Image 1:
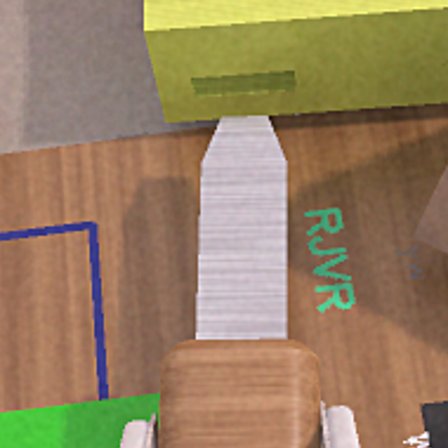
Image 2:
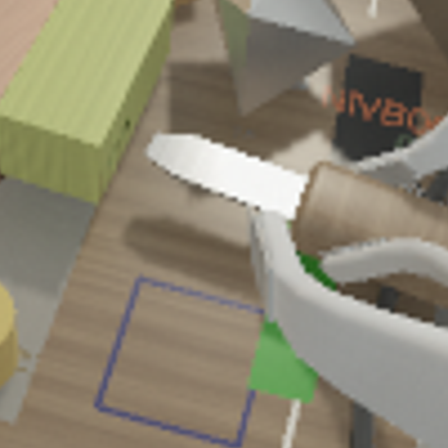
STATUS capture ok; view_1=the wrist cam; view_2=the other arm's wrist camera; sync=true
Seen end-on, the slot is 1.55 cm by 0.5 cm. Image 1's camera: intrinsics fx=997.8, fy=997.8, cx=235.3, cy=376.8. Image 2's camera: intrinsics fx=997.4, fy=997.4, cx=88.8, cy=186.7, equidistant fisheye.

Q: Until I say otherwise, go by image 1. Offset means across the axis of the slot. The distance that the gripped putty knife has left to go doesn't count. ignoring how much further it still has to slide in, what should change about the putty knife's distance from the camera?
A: make it farther
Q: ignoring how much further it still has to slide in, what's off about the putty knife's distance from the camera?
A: it's too close
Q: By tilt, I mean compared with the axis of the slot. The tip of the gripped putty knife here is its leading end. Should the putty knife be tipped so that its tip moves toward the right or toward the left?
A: Its tip should move toward the left.
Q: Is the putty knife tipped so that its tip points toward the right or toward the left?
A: Its tip points toward the right.
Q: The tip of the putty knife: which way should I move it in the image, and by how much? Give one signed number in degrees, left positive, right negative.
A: 3°
